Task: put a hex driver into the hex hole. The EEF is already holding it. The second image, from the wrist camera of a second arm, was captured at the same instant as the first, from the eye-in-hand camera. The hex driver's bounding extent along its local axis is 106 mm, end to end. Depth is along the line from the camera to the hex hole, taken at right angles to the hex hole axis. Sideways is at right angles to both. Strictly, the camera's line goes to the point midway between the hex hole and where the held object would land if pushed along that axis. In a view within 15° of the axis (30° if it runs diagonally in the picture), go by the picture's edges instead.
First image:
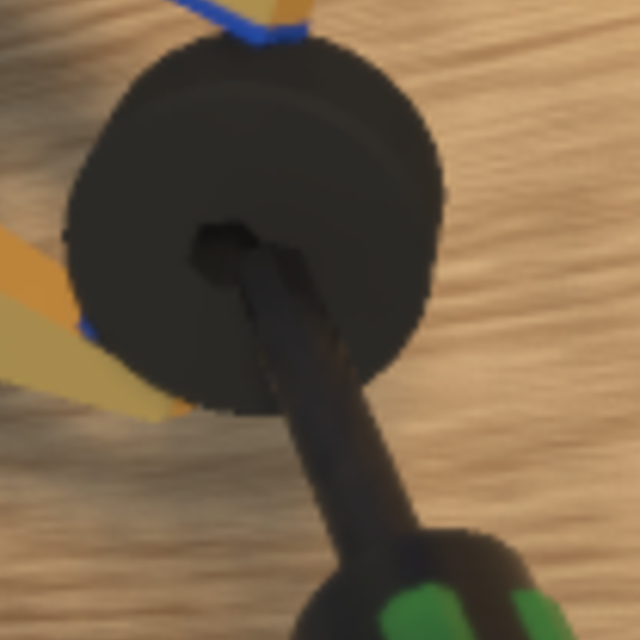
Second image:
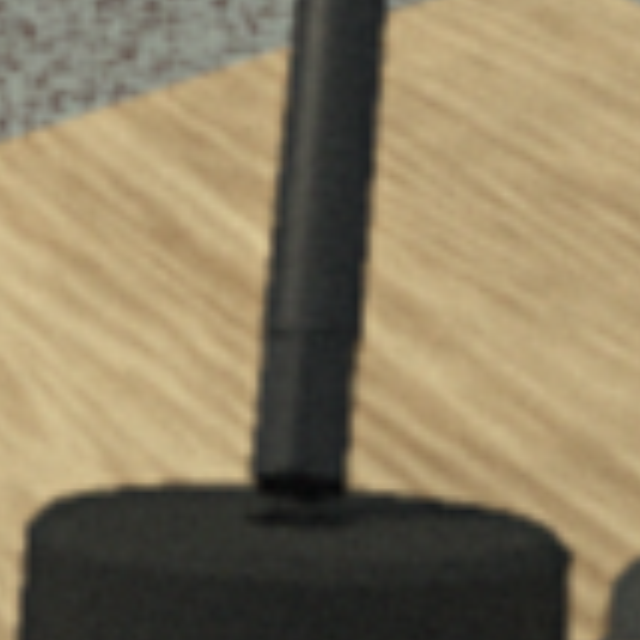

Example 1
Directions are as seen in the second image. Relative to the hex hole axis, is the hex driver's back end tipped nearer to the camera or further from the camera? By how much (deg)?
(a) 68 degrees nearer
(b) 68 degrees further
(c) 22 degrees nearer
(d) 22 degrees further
d

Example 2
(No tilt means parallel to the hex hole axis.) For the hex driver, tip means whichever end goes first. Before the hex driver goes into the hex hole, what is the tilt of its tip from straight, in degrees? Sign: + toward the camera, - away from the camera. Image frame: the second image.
+22°

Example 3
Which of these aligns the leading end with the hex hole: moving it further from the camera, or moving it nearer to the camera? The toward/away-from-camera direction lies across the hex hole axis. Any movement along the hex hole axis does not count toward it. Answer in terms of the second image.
Nearer

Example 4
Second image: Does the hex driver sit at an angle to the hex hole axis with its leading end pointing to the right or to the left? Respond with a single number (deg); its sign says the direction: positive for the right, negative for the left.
-2

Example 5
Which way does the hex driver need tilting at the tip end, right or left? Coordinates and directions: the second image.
Right
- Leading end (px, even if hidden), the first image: (269,269)
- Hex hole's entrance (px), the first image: (227,255)
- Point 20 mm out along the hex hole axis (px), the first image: (190,354)
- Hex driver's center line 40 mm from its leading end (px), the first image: (375,533)
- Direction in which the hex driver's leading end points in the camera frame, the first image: [-0.37, -0.49, 0.79]
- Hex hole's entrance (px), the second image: (301,520)
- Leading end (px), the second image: (297,490)
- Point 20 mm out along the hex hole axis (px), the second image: (318,207)
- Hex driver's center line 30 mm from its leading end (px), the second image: (334,84)
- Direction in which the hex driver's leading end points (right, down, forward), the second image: [-0.07, 0.83, -0.55]
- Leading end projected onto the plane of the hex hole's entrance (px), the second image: (296,511)
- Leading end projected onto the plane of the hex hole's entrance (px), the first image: (271,263)

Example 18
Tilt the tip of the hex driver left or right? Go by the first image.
Right

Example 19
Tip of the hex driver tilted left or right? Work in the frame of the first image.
Left
